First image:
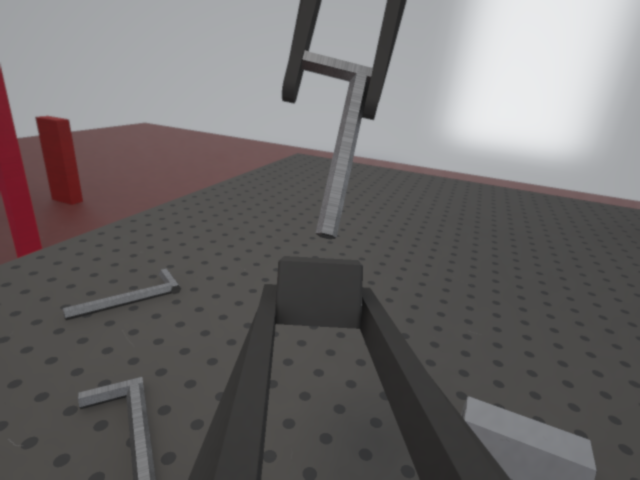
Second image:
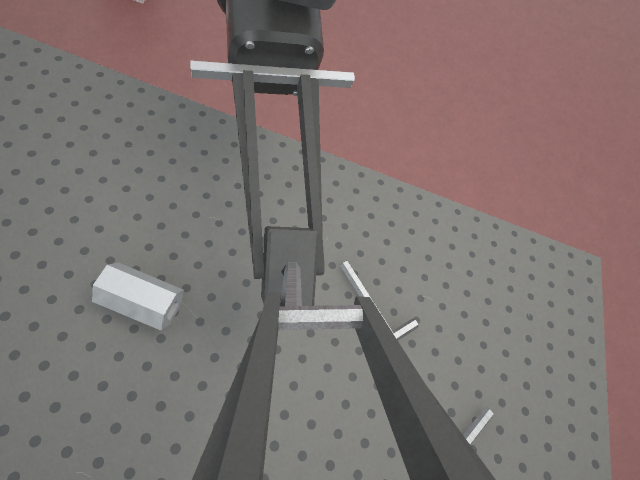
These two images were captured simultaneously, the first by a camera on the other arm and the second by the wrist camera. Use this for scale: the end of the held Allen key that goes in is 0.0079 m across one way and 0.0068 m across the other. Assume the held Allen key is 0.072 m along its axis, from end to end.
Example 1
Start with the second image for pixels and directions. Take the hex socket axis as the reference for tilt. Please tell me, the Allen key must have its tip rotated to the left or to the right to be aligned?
To the left.
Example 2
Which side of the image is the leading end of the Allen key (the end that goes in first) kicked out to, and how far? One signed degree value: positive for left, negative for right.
-9°
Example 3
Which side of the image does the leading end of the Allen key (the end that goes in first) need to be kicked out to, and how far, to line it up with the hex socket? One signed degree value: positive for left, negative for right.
9°
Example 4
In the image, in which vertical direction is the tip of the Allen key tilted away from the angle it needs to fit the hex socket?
Up
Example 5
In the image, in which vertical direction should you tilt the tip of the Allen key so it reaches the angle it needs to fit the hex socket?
Down
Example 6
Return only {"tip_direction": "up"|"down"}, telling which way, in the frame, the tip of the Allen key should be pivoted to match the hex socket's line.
{"tip_direction": "down"}
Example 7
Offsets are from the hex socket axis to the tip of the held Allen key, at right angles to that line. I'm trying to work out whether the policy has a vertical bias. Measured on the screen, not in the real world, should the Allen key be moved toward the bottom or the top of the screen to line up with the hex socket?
Bottom
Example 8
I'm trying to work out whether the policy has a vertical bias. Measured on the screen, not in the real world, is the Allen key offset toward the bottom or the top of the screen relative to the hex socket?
Top
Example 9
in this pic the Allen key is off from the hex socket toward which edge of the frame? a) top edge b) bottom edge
a
